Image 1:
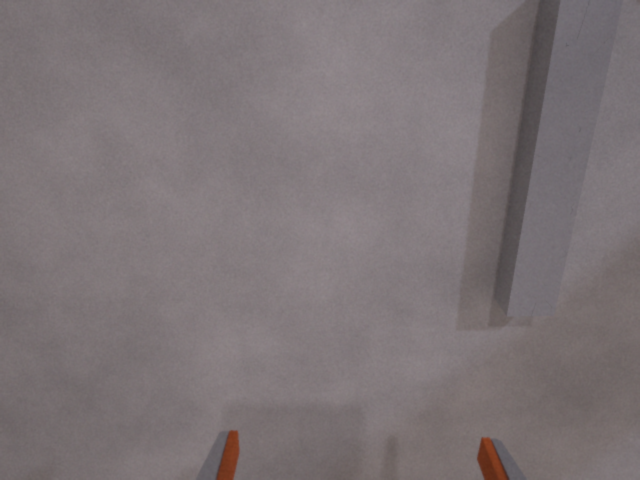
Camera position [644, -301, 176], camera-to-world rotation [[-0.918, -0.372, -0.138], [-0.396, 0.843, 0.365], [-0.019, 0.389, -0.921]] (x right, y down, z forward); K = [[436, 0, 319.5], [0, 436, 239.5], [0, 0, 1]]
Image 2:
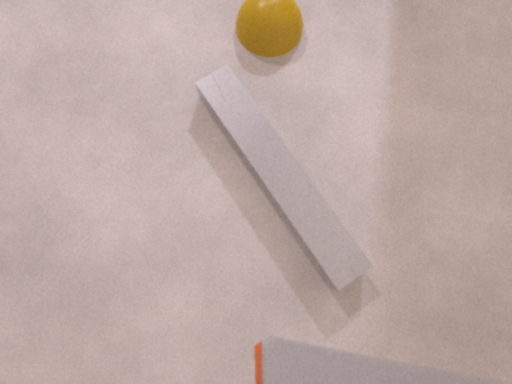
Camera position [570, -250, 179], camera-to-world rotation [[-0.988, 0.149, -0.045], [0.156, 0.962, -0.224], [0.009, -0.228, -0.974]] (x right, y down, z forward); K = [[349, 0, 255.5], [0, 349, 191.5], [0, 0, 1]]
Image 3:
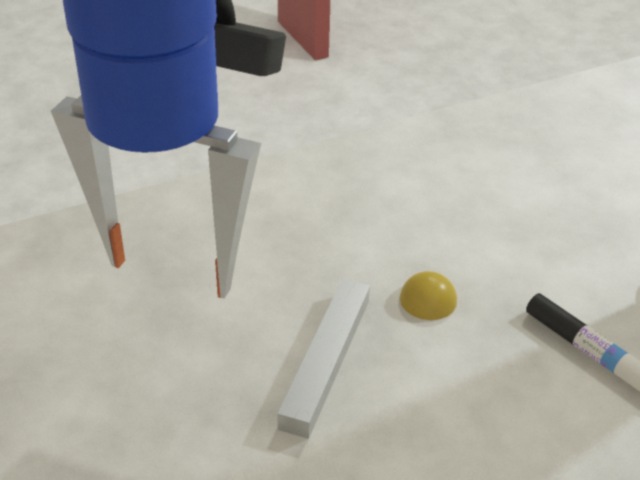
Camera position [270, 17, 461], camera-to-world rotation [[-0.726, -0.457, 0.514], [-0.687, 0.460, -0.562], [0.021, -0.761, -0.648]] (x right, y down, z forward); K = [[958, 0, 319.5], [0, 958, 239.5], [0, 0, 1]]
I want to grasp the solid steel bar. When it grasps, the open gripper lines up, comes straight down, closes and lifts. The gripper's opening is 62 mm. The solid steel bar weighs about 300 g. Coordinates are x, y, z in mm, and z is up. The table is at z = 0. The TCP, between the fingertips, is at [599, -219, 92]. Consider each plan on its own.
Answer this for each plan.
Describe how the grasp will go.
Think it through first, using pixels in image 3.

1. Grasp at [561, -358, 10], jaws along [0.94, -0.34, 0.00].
Open fingertips: [353, 267] and [397, 324]
Their height above the table: 10 mm
Way in: clear.
The fingers overlap it by 5 mm from their tips.
They only catch its edge, so the first finger pushes it aside.
Answer: A finger catches its edge, and pushes it aside.

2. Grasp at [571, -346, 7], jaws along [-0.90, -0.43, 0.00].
Open fingertips: [308, 289] and [395, 310]
Their height above the table: 7 mm
Way in: clear.
The fingers overlap it by 9 mm from their tips.
Width at the pads: 19 mm
Once gripped, the pads press on it head-on.
Weight: about 300 g
Center of mass: [326, 353], 53 mm horizontally from the middle of where it's gripped
The pads can hold that.
Answer: It's held firmly, and lifts cleanly.

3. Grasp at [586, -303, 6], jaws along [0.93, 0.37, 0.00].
Open fingertips: [249, 309] and [335, 335]
Their height above the table: 6 mm
Way in: a finger hits the solid steel bar at [336, 330].
Answer: A finger hits the solid steel bar on the way in.

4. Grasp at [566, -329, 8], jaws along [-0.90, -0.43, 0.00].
Open fingertips: [297, 304] and [385, 326]
Their height above the table: 8 mm
Way in: clear.
The fingers overlap it by 8 mm from their tips.
Width at the pads: 19 mm
Once gripped, the pads press on it head-on.
Weight: about 300 g
Center of mass: [326, 353], 36 mm horizontally from the middle of where it's gripped
The pads can hold that.
Answer: It's held firmly, and lifts cleanly.

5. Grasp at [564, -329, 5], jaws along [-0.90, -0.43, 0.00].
Open fingertips: [298, 308] and [387, 330]
Their height above the table: 5 mm
Way in: clear.
The fingers overlap it by 10 mm from their tips.
Width at the pads: 19 mm
Once gripped, the pads press on it head-on.
Weight: about 300 g
Center of mass: [326, 353], 35 mm horizontally from the middle of where it's gripped
The pads can hold that.
Answer: It's held firmly, and lifts cleanly.
